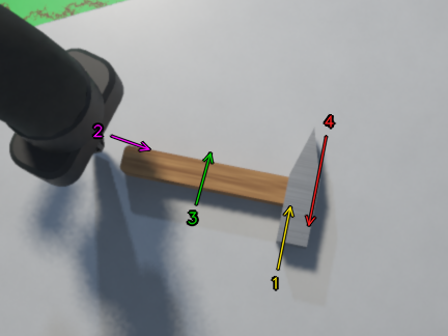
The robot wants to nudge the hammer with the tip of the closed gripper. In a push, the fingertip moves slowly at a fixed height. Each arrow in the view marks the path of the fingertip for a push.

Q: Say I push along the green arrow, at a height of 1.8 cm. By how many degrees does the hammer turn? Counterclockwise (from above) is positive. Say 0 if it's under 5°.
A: -22
